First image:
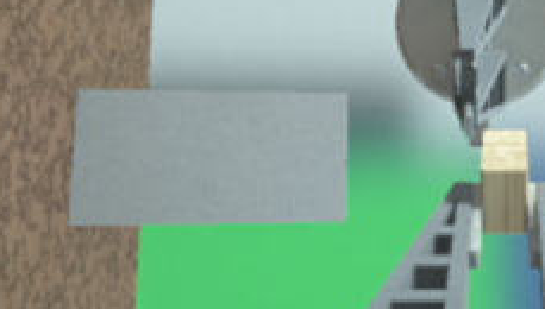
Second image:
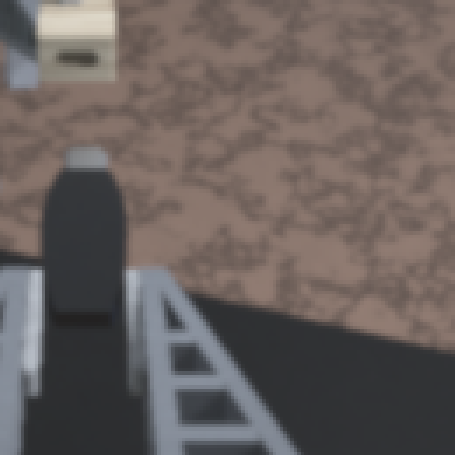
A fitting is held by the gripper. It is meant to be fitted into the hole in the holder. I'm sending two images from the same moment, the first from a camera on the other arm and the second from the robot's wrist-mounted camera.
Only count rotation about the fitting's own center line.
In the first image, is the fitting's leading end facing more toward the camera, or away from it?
toward
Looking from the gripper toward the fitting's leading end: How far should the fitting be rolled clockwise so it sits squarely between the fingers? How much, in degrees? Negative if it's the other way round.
0
